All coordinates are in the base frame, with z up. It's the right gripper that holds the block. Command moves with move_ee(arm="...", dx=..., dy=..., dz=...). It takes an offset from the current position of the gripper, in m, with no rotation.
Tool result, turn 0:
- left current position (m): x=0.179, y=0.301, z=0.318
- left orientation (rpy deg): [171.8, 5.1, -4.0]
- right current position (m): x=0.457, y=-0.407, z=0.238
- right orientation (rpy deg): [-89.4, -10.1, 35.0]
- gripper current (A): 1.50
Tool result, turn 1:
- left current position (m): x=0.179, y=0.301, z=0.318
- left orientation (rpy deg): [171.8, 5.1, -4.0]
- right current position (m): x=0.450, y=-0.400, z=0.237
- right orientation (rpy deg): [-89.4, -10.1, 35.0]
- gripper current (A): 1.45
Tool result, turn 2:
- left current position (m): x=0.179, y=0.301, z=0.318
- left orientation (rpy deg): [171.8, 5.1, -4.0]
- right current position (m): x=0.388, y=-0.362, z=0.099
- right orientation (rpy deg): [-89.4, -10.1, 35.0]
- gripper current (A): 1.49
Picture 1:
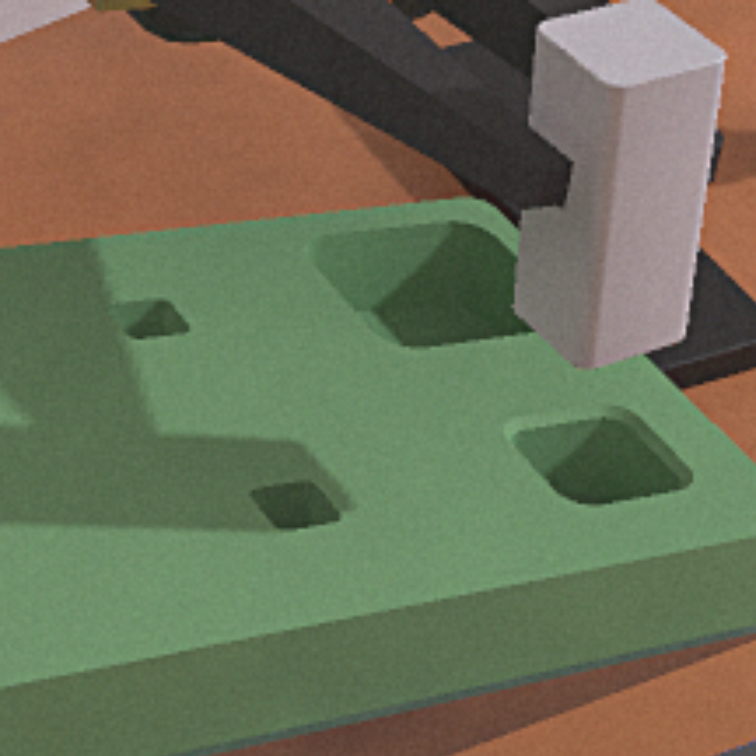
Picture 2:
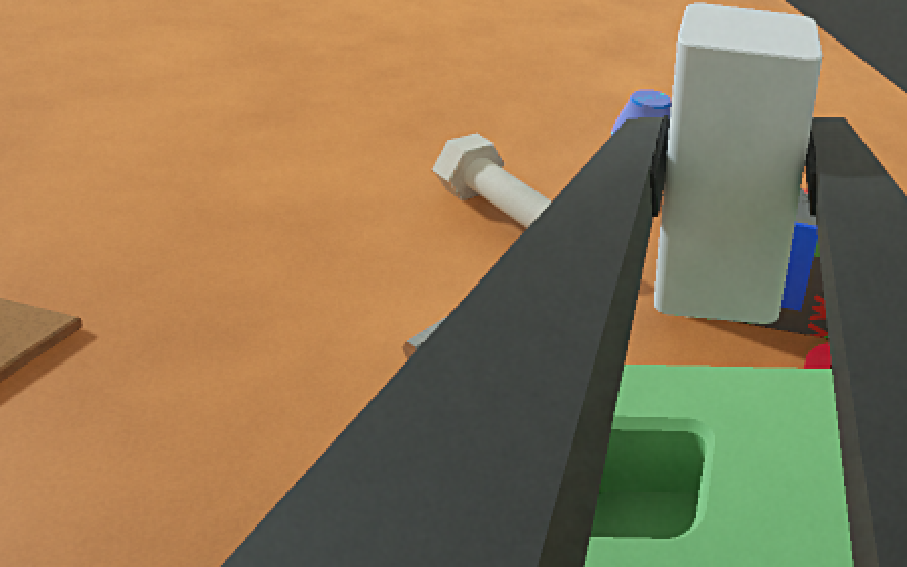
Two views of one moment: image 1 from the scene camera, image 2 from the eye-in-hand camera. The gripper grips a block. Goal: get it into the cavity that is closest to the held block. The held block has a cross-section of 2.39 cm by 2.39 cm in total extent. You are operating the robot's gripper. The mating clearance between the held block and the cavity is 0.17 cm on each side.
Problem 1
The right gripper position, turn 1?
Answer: x=0.450, y=-0.400, z=0.237

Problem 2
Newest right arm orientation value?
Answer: [-89.4, -10.1, 35.0]
